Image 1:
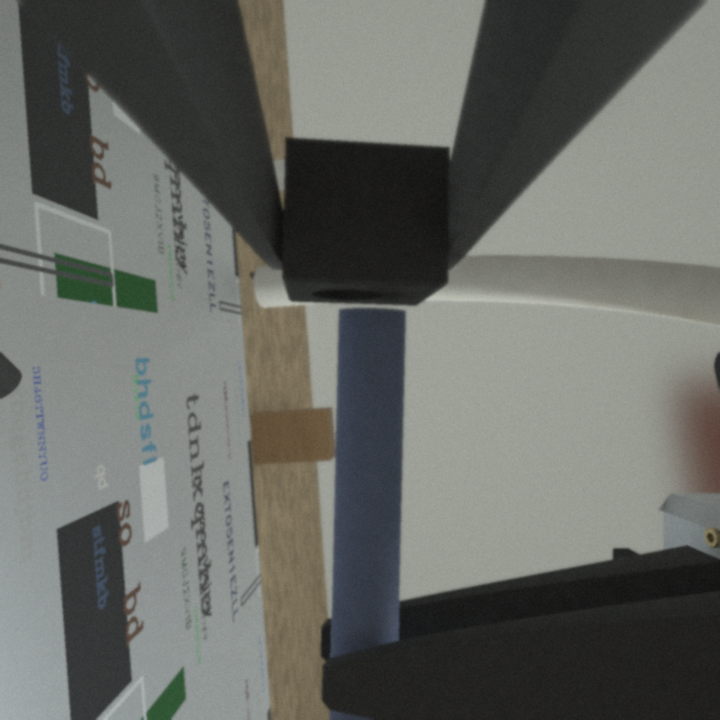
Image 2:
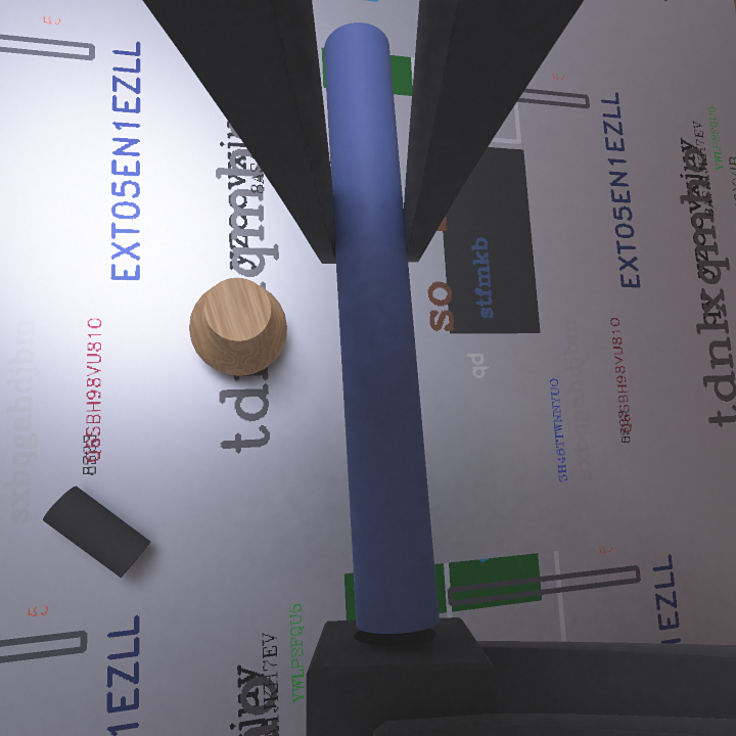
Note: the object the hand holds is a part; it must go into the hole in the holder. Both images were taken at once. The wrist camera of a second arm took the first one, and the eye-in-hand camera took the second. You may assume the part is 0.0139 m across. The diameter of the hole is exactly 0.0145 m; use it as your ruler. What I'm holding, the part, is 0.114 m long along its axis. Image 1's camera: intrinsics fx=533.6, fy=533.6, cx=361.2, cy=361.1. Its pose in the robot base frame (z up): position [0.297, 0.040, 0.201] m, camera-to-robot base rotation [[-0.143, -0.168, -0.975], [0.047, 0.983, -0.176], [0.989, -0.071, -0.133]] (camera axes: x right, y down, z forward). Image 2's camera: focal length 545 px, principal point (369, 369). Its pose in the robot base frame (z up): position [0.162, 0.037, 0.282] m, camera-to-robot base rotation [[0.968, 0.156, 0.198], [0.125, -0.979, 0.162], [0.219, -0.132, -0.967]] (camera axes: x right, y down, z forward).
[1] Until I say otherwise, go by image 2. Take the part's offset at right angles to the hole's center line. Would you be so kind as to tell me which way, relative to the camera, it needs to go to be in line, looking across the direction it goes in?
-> Away from the camera

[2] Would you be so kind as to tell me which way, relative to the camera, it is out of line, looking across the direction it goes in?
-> Toward the camera

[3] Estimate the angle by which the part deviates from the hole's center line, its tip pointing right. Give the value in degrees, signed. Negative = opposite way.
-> 2

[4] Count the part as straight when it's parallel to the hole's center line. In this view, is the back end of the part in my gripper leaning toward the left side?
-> Yes

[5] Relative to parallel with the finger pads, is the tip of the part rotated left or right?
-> Right

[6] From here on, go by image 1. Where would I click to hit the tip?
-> (372, 310)

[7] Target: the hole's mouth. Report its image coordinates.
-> (346, 295)

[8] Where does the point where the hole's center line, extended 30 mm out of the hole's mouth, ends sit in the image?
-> (343, 441)

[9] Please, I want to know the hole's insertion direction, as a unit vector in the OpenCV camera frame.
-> [0.02, -1.00, 0.03]

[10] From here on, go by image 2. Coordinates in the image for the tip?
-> (397, 622)

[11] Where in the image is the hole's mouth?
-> (395, 634)

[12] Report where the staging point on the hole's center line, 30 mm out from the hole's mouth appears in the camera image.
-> (389, 461)

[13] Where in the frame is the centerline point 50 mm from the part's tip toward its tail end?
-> (377, 336)

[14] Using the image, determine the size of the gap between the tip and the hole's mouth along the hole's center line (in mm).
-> 3 mm

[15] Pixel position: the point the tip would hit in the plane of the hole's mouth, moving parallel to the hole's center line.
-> (398, 642)

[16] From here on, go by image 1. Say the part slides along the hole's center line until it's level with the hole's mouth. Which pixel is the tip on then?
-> (372, 295)

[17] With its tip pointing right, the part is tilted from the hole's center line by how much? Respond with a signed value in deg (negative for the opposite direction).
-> 0
